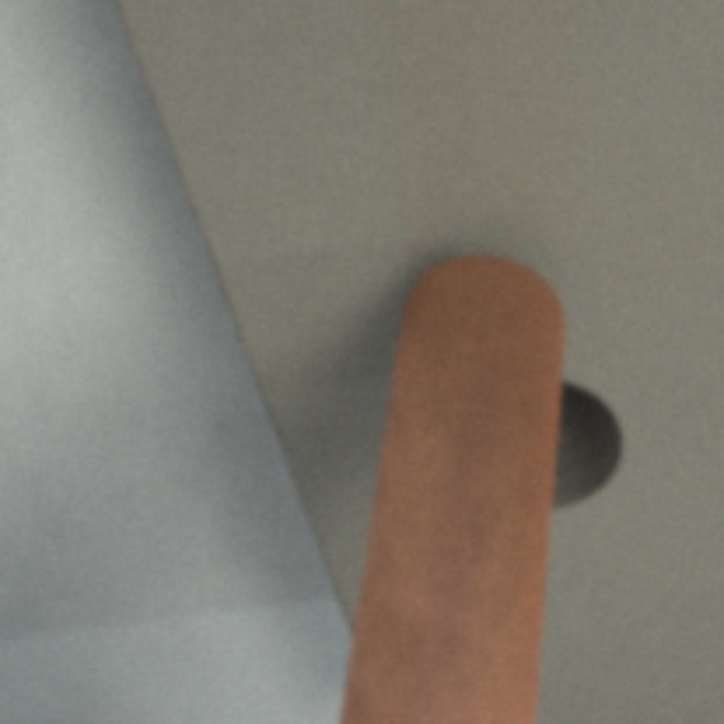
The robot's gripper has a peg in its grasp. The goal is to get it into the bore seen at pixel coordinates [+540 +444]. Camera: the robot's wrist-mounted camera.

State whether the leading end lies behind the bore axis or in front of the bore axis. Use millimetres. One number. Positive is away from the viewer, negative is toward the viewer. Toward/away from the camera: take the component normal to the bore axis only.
-8.2
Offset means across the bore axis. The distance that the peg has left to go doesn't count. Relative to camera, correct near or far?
Far
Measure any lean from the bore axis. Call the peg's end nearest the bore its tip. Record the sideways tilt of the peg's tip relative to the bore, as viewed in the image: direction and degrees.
Right, 3°
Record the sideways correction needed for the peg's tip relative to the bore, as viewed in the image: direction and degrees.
Left, 3°
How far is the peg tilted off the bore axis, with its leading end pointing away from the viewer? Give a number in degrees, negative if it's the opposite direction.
0
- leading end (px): (483, 323)
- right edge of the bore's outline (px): (623, 446)
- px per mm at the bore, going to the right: 21.1
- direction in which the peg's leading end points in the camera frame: [0.10, -0.54, 0.83]
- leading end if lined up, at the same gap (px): (540, 467)
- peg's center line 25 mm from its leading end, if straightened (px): (474, 690)
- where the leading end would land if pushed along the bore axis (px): (484, 301)
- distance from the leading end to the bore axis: 8.6 mm
